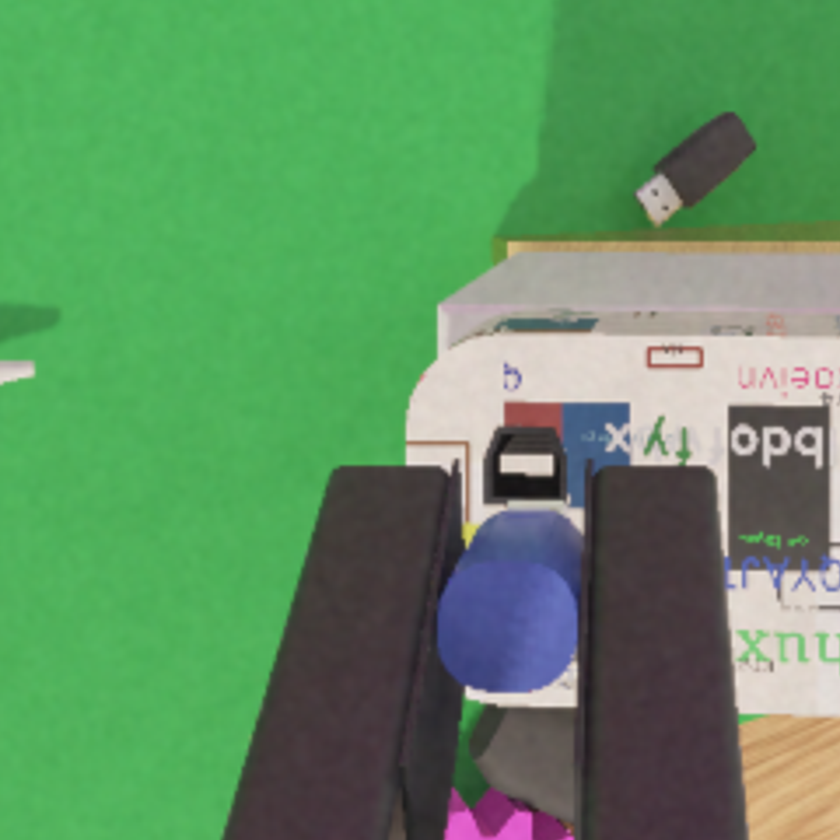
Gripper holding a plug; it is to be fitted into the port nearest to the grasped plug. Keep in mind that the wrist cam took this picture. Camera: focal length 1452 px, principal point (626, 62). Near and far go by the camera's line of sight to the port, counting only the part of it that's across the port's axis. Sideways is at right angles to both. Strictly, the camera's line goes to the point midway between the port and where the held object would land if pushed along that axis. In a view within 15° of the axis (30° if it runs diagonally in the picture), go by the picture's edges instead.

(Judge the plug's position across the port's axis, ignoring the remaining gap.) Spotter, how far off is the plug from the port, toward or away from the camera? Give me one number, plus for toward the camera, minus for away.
+3 mm

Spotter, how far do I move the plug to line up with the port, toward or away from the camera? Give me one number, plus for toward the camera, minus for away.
-3 mm

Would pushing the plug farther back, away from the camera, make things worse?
No

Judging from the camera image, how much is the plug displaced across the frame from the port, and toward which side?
5 mm toward the right

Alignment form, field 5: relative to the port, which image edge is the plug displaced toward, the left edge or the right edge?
Right edge

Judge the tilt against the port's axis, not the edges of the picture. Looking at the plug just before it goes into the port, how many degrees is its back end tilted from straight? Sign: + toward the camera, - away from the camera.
+8°

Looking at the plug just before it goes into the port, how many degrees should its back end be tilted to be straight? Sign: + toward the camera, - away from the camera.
-8°

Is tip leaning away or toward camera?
away
